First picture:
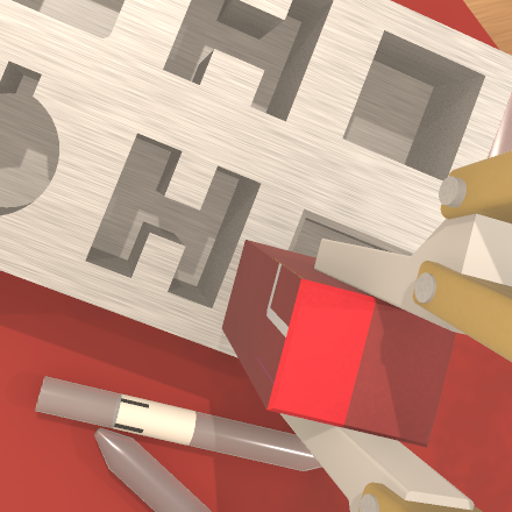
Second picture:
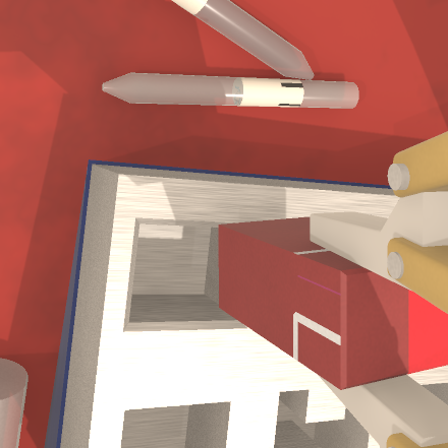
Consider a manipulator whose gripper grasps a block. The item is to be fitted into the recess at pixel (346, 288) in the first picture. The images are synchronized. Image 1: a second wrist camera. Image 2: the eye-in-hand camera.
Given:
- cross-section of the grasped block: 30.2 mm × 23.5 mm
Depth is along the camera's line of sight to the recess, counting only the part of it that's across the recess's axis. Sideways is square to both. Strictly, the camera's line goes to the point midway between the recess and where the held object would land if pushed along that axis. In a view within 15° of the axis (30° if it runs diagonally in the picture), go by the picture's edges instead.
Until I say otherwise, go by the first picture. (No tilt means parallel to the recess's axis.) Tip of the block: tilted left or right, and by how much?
Right by 2°

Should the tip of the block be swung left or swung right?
It should be swung left.

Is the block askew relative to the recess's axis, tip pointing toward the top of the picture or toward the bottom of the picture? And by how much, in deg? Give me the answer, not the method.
0°

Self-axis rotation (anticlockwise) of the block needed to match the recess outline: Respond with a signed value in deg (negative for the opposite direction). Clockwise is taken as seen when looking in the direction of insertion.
-7
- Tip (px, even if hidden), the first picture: x=288, y=297
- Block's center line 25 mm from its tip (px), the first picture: x=313, y=319
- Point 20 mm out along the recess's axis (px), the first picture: x=373, y=303
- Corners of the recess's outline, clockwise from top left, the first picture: x=307, y=218, x=419, y=263, x=383, y=357, x=270, y=314
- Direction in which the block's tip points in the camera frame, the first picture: [-0.12, 0.01, 0.99]
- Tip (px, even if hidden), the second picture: x=264, y=259
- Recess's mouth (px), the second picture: x=193, y=275
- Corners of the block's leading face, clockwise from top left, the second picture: x=219, y=226, x=305, y=219, x=306, y=290, x=220, y=303
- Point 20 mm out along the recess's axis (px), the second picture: x=219, y=293
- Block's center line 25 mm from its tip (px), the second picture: x=310, y=280
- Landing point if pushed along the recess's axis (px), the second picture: x=250, y=253
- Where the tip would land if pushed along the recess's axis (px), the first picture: x=279, y=290

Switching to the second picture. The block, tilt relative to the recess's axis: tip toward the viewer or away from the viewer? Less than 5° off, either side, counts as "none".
none
